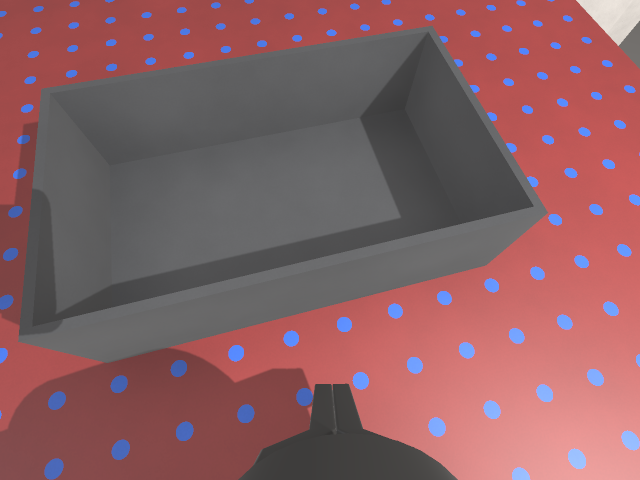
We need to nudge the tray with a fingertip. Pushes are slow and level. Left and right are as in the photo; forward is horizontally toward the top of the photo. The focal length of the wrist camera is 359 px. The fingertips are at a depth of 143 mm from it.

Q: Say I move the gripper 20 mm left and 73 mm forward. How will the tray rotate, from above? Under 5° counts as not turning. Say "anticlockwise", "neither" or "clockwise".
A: neither

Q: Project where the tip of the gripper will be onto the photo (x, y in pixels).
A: (288, 237)

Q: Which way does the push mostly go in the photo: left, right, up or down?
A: up
